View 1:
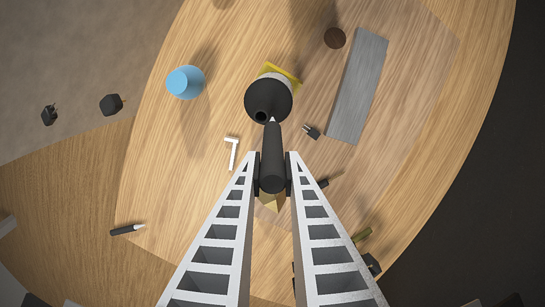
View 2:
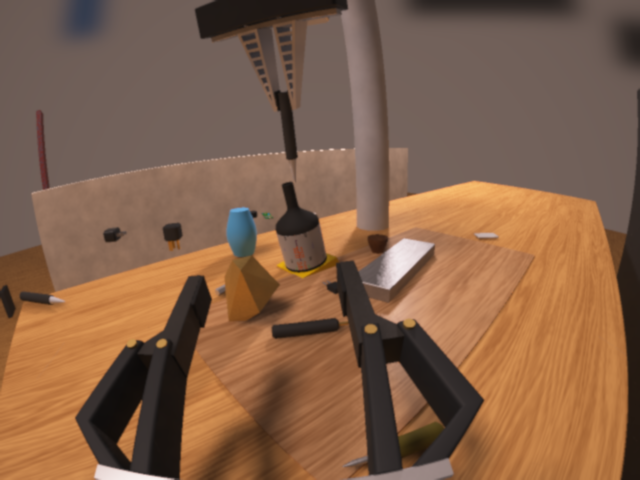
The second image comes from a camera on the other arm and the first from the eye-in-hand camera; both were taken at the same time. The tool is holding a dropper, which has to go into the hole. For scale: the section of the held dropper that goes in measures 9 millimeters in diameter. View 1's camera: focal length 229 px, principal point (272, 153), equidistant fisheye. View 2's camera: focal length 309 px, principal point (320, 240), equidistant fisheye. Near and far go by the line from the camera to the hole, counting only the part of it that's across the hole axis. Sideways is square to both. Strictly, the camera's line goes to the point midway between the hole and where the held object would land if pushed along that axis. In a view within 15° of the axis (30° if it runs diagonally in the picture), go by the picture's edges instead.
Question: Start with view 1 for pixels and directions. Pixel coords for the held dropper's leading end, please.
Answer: (272, 117)
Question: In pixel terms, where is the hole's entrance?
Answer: (260, 116)
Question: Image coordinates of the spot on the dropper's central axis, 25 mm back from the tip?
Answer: (272, 128)
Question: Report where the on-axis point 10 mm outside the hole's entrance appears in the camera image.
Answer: (259, 120)
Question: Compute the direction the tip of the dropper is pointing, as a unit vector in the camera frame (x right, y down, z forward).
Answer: [0.00, -0.45, 0.89]
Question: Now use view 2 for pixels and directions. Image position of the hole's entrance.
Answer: (287, 183)
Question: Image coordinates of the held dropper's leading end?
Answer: (295, 182)
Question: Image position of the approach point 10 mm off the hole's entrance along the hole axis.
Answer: (285, 174)
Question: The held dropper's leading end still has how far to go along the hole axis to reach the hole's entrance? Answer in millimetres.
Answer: 0 mm
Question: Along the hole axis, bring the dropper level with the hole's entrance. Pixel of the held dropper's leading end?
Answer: (295, 182)
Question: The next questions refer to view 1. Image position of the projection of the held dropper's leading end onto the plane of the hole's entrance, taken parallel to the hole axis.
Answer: (272, 117)
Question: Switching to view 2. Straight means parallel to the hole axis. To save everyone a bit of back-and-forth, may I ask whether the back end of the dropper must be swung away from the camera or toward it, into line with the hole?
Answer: Away
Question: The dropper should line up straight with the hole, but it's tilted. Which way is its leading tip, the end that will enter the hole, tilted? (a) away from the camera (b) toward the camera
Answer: a
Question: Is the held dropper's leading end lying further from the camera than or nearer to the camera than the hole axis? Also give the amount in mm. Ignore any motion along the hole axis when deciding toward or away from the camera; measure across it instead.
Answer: 5 mm nearer
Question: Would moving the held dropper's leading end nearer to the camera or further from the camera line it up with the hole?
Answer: Further
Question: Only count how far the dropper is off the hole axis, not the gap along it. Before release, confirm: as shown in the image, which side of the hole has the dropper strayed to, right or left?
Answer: Right
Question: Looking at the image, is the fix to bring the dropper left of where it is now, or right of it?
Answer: The fix is to bring it left.
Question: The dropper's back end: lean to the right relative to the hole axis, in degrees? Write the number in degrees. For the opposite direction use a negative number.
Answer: 6
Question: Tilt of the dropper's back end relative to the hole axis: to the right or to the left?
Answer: Right
